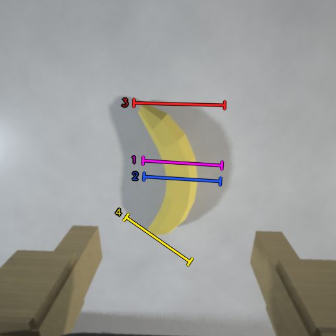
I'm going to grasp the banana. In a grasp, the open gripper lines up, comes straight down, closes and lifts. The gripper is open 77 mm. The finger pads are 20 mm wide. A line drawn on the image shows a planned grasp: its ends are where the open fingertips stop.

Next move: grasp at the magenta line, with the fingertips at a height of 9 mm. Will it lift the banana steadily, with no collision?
Yes.
